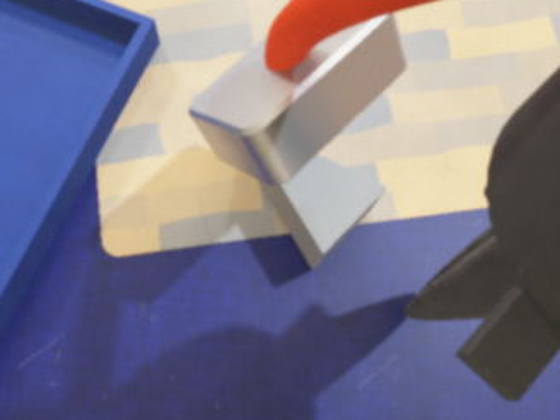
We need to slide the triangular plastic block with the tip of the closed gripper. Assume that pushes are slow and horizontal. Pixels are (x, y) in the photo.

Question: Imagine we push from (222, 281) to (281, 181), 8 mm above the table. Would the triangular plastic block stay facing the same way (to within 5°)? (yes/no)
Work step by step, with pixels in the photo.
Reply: In the photo, it goes mostly up.
The center of mass is at (310, 197). Projected to the push's height, it's at (308, 203).
The push's line passes left of the center of mass.
Pushing up, left of the center of mass, turns it clockwise.
Answer: no
